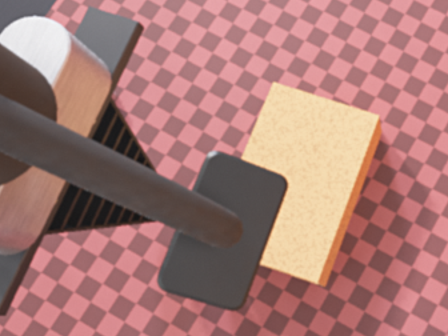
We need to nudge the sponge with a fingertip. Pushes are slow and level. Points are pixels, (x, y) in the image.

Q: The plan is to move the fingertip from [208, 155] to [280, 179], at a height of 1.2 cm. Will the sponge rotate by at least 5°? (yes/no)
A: no
